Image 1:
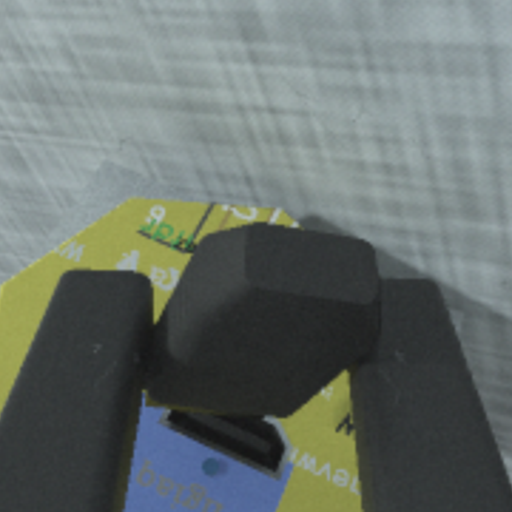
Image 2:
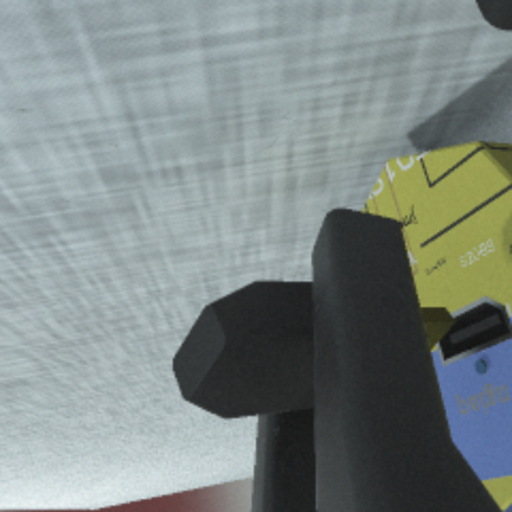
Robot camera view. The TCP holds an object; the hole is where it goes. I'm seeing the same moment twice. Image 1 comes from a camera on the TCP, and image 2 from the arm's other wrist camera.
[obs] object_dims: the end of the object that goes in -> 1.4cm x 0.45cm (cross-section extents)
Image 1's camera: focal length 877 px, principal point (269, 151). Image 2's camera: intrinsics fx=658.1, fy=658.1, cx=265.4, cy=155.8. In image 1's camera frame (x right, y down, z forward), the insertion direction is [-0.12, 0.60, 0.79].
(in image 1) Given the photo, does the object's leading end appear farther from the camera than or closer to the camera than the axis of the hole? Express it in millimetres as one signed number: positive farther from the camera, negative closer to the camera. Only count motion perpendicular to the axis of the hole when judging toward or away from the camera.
1
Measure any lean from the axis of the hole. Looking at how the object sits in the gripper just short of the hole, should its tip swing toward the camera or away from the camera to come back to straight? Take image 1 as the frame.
Its tip should swing 4° toward the camera.
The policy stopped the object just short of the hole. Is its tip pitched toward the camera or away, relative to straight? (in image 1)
Its tip is pitched away from the camera.
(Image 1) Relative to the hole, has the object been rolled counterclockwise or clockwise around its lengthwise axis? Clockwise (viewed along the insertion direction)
counterclockwise
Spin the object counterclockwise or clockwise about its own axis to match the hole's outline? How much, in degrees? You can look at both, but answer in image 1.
clockwise, 22 degrees
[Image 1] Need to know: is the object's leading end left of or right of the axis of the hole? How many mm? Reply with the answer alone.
left, 4 mm
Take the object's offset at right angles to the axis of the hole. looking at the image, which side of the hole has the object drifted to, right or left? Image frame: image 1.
left
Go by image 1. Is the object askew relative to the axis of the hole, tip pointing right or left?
left
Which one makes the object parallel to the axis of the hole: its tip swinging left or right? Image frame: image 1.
right
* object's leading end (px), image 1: (204, 394)
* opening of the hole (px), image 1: (229, 426)
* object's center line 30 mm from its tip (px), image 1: (280, 301)
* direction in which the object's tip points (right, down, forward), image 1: [-0.29, 0.51, 0.81]
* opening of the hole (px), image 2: (469, 329)
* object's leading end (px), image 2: (420, 340)
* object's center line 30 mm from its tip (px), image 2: (259, 349)
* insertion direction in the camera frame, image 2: [0.89, 0.05, 0.44]
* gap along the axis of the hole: 6 mm
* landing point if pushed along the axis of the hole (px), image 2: (454, 337)
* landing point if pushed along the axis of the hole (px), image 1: (201, 414)
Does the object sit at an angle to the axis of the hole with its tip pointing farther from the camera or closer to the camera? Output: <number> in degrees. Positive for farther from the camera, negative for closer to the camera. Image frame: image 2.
11
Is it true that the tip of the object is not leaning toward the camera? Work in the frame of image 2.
Yes
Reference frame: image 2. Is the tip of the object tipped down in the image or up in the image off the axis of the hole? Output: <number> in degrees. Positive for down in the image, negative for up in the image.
1
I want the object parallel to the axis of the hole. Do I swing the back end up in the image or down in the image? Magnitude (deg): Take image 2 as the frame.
down, 1 degree
